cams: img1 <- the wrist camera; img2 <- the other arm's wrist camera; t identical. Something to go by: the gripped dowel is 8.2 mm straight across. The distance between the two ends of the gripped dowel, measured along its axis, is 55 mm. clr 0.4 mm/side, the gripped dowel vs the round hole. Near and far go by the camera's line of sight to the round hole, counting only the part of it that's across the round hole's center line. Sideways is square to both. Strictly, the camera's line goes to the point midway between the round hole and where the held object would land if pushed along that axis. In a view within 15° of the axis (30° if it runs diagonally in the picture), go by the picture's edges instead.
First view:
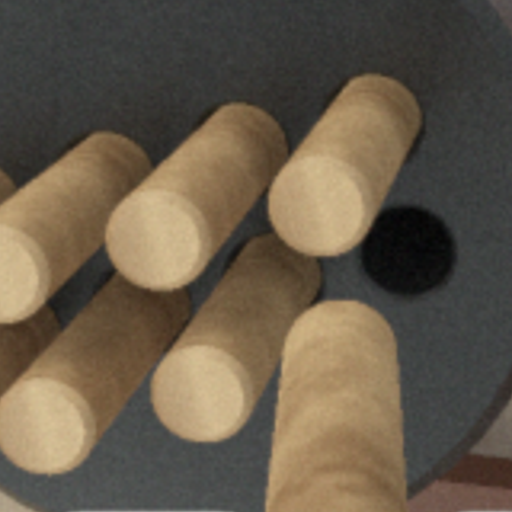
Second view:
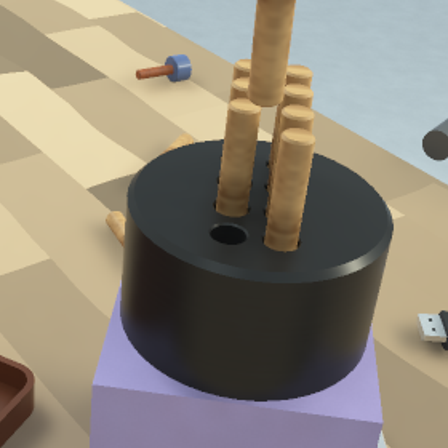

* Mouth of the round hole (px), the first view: [406, 253]
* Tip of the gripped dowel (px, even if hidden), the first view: [340, 349]
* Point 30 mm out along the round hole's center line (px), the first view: [359, 366]
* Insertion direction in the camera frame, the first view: [0.00, -0.21, 0.98]
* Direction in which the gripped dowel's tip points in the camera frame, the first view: [-0.15, -0.20, 0.97]
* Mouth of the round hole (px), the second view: [228, 233]
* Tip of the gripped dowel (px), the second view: [265, 99]
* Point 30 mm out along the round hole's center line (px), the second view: [242, 126]
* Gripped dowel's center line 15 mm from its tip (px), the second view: [271, 41]
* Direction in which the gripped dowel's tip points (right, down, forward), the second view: [-0.05, 0.78, 0.63]
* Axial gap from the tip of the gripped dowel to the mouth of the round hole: 38 mm
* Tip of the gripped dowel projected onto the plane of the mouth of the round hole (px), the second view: [245, 237]
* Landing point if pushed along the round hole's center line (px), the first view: [403, 209]
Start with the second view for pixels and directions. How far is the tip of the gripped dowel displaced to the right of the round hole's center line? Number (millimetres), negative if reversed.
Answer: 4
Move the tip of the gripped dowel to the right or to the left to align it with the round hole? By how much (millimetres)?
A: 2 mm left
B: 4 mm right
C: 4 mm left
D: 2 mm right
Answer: C
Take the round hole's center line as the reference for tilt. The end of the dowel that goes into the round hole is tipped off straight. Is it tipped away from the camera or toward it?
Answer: away
